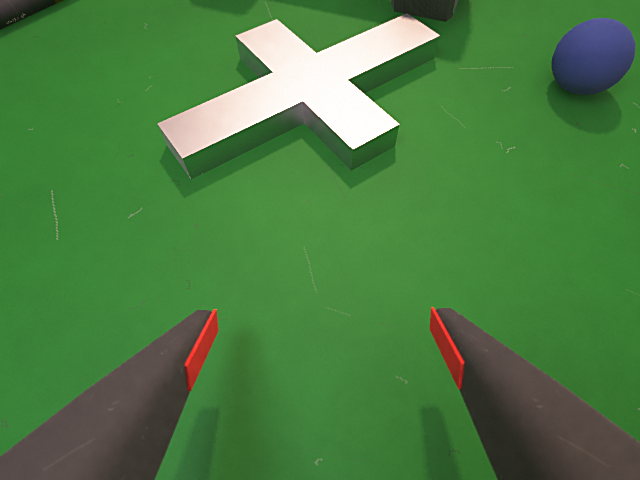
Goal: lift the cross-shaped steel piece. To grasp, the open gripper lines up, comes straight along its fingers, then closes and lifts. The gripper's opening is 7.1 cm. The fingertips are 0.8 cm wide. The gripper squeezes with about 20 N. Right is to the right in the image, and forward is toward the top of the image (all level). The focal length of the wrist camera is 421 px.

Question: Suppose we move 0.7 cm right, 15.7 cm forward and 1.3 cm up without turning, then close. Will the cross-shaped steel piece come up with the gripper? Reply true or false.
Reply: false
